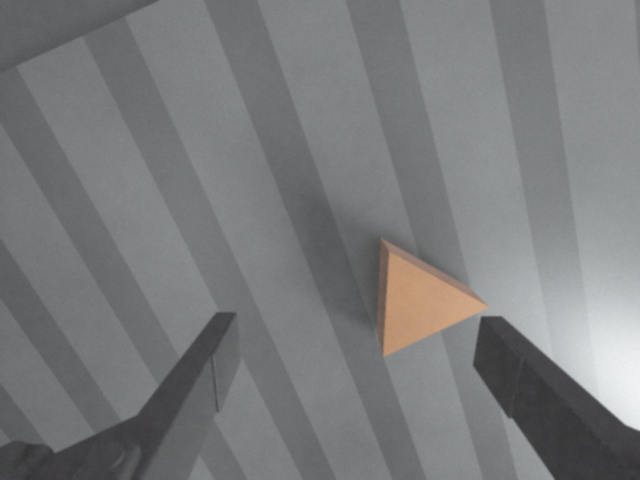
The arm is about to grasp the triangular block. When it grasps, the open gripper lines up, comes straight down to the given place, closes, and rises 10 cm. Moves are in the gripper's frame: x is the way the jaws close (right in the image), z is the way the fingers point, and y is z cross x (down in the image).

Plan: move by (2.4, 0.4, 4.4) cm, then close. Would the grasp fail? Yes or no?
No
